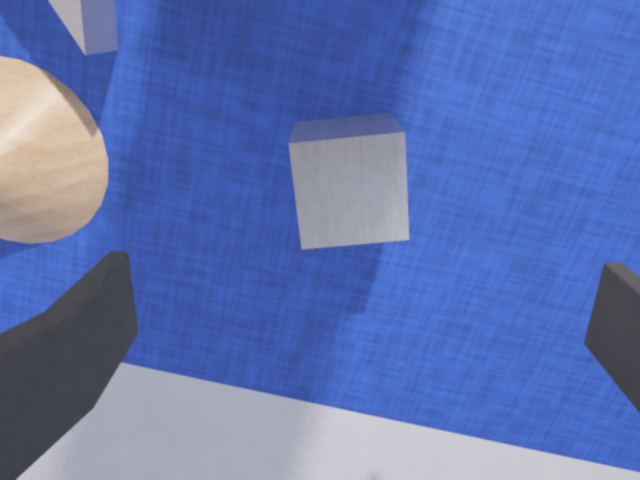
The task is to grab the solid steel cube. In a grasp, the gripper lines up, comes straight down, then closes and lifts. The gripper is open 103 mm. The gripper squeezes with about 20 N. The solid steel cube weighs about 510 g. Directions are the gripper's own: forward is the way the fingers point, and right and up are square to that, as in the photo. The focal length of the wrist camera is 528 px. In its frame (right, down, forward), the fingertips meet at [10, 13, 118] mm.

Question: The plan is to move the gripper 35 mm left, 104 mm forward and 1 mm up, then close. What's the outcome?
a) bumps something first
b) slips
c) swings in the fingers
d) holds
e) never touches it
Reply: a
